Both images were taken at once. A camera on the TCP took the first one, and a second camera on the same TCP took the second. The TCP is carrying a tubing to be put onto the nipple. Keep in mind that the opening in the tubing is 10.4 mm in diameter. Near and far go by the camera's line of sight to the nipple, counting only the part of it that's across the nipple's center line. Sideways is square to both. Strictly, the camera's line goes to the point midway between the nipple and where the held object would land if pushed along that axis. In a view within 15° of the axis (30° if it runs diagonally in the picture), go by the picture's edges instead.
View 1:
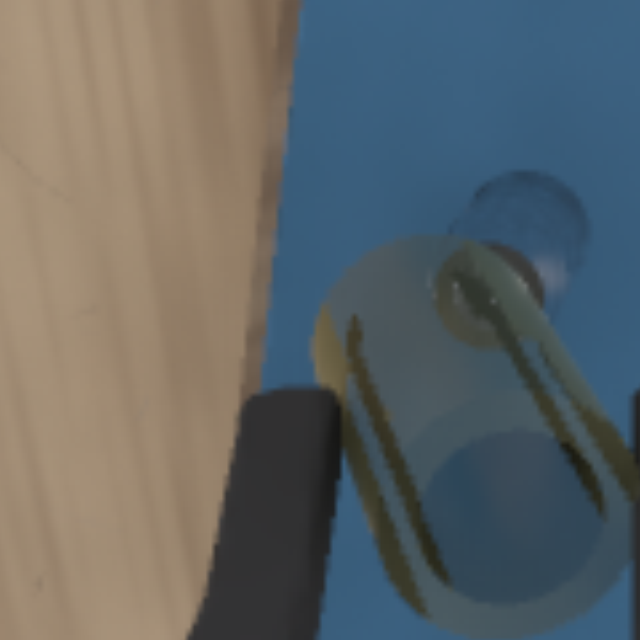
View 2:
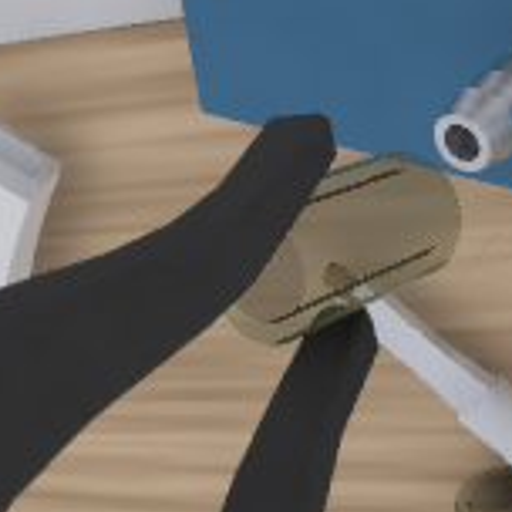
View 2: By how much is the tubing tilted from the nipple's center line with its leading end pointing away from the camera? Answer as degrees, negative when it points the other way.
16.3

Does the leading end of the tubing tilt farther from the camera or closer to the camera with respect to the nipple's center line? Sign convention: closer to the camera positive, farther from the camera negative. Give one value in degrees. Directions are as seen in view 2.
-16.3

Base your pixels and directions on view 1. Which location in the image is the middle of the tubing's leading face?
[425, 341]

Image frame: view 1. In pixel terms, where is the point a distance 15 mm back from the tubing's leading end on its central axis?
[468, 429]

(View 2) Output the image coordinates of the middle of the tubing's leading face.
[405, 214]

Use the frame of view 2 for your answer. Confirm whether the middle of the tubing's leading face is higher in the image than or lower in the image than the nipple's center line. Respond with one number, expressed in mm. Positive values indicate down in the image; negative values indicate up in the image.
1.6

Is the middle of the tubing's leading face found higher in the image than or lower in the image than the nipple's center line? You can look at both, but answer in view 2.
lower

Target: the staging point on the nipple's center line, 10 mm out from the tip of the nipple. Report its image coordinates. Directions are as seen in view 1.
[466, 334]

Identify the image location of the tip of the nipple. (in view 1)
[488, 296]

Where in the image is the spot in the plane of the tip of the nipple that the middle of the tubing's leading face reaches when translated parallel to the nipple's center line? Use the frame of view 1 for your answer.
[457, 292]

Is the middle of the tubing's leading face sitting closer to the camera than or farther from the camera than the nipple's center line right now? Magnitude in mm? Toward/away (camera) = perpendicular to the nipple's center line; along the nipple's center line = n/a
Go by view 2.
1.6 mm farther

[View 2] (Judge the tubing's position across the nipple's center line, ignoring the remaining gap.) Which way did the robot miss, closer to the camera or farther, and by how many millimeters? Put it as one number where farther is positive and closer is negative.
+1.6 mm

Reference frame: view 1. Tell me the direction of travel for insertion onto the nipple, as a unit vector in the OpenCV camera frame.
[0.09, -0.30, 0.95]

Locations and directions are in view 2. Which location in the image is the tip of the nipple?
[461, 143]

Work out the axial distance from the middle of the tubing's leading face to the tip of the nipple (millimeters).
13.0

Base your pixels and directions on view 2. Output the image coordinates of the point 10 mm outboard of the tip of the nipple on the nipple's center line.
[416, 184]

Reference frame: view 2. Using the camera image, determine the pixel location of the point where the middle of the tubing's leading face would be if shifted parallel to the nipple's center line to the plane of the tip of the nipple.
[463, 159]

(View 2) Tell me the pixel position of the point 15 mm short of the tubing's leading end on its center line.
[333, 243]

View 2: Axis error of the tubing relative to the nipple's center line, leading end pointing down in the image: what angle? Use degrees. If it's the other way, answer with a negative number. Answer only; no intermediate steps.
11.8

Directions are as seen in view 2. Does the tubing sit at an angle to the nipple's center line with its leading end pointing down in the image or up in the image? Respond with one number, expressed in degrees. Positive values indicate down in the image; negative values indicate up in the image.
11.8

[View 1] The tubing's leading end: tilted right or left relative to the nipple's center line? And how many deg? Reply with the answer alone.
19.2° left

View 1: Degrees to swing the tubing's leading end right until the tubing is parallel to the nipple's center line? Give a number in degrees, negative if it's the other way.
19.2
